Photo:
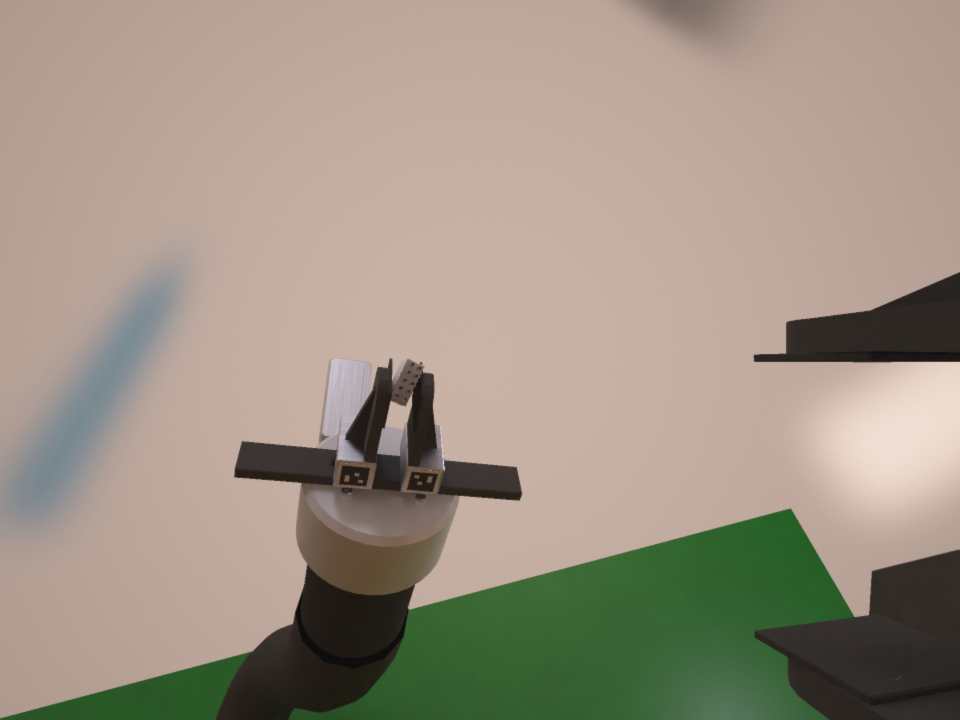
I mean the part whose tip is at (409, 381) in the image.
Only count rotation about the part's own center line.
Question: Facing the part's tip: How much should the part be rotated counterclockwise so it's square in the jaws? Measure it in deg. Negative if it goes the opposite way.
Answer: 19

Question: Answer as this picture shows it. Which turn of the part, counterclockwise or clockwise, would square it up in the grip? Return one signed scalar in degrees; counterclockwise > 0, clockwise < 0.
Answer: 19

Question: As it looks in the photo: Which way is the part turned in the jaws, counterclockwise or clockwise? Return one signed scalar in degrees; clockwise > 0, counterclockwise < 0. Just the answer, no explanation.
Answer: 19
